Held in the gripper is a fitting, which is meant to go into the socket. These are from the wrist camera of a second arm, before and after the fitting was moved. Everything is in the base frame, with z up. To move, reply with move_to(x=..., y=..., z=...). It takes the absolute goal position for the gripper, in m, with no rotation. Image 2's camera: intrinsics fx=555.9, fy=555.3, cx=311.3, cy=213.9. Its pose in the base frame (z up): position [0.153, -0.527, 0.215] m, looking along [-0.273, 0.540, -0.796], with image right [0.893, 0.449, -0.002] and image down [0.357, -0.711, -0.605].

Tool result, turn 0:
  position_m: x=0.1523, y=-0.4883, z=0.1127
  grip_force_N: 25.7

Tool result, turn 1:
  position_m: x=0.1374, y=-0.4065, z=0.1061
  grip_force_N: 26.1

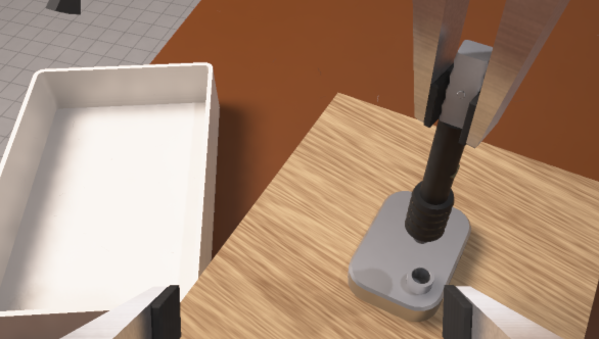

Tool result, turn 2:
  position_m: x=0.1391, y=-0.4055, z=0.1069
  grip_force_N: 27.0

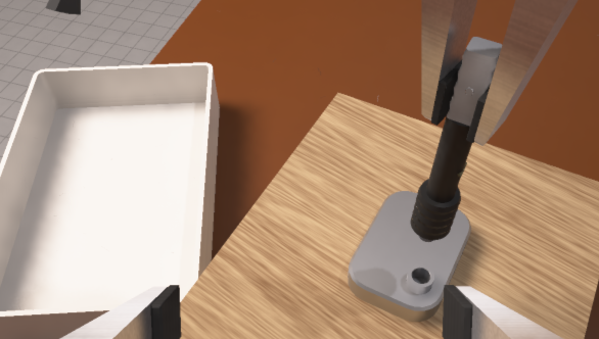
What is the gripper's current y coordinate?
-0.4055 m
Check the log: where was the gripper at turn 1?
x=0.1374, y=-0.4065, z=0.1061
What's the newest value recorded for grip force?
27.0 N
